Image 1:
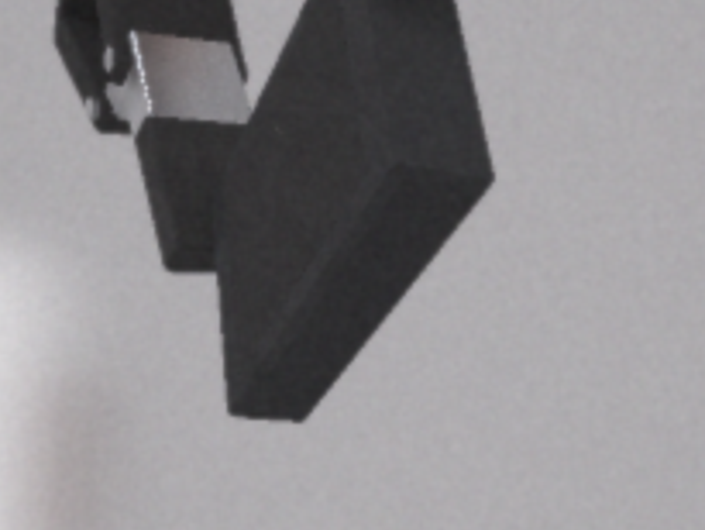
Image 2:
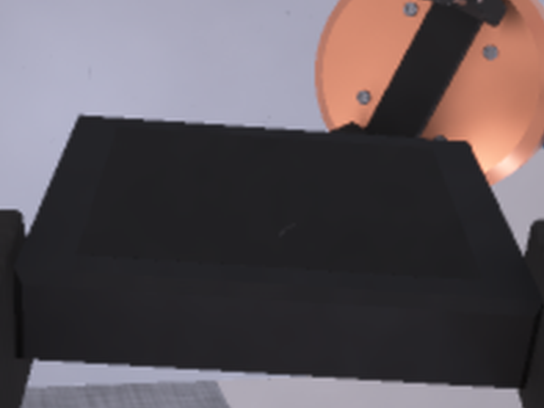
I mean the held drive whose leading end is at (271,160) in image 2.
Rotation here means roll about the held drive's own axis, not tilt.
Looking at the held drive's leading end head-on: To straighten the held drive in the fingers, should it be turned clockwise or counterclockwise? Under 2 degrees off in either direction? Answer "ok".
clockwise
